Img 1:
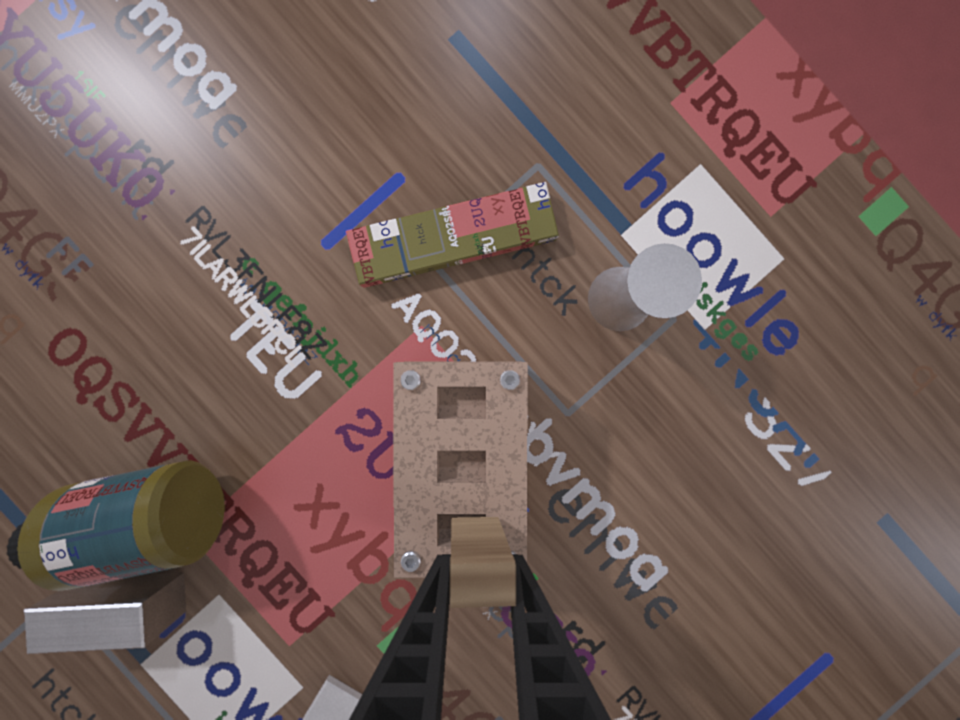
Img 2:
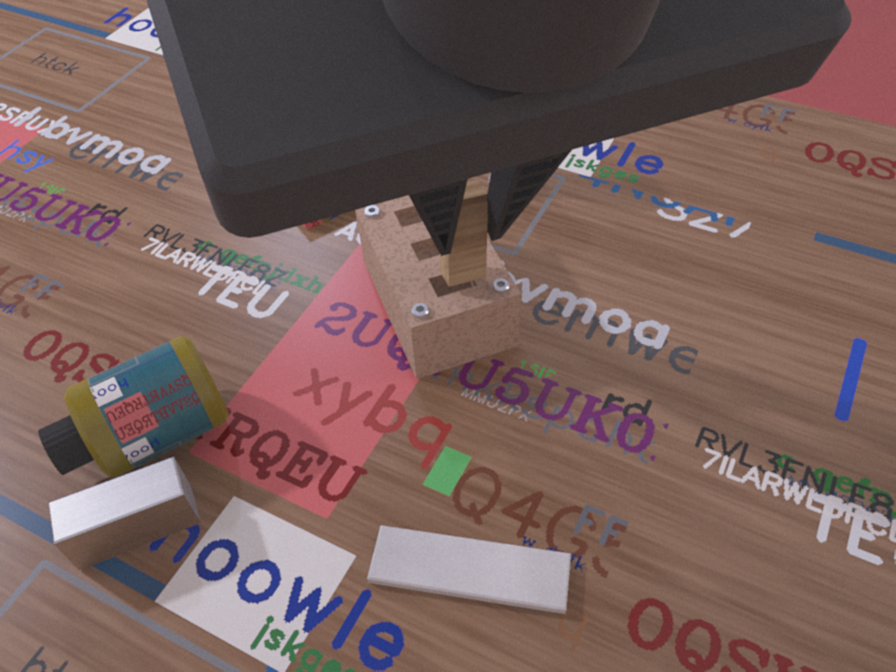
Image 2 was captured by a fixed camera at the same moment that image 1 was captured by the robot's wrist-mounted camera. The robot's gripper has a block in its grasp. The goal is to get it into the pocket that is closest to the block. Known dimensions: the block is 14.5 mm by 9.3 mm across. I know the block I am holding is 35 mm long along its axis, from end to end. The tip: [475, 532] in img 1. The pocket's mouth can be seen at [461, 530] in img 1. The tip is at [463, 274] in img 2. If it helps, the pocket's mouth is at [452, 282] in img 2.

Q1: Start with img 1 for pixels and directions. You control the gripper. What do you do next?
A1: Swing the block's back end 3° to the left and 6° away from the viewer, pivoting on its tip. Shift the block 4 mm to the left. Then guide it straight in.
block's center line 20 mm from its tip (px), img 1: [479, 558]
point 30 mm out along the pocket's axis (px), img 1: [456, 584]
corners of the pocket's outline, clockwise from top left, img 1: [437, 514], [486, 514], [486, 546], [437, 546]
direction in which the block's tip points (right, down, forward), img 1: [-0.06, 0.10, 0.99]
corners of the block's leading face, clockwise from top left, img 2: [440, 271], [476, 262], [486, 277], [449, 286]
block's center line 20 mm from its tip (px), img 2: [462, 229]
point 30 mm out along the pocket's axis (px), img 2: [449, 220]
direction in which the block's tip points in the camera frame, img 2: [0.02, 0.72, 0.69]
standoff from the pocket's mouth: 2 mm
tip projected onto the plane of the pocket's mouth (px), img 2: [463, 278]
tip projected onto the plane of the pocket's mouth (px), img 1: [475, 529]
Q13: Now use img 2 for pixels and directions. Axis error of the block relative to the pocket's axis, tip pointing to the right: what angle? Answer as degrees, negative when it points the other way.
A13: -1
